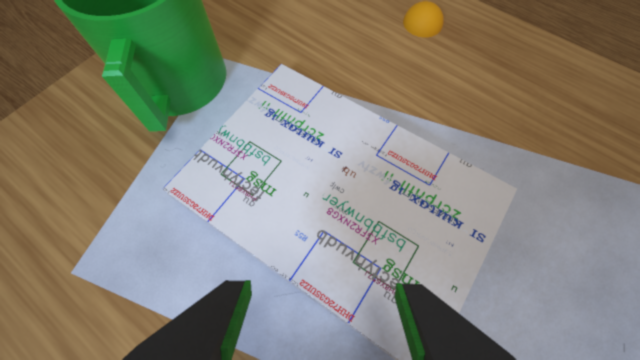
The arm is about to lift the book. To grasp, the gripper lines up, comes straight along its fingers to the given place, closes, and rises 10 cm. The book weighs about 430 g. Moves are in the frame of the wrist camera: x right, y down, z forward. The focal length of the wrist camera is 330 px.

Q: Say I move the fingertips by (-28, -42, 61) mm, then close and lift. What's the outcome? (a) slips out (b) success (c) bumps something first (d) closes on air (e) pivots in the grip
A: d

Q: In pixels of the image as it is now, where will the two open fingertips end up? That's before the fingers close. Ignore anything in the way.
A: (225, 180) and (322, 182)

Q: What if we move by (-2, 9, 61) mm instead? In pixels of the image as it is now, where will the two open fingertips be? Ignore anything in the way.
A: (269, 269) and (367, 271)

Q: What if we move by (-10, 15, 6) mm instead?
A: (229, 320) and (366, 323)

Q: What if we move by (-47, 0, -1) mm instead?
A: (129, 287) and (272, 290)
